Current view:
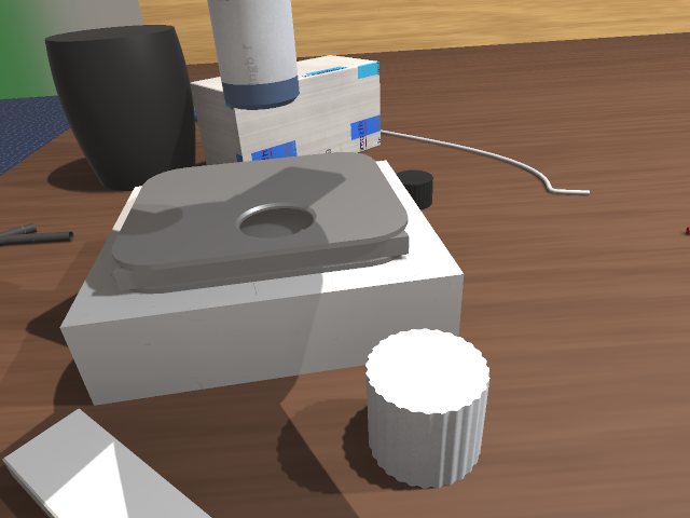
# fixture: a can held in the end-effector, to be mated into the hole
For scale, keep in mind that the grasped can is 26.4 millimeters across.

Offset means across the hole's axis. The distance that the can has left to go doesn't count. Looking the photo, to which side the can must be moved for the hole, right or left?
Left
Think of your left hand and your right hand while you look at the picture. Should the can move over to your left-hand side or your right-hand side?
It should move over to the left-hand side.
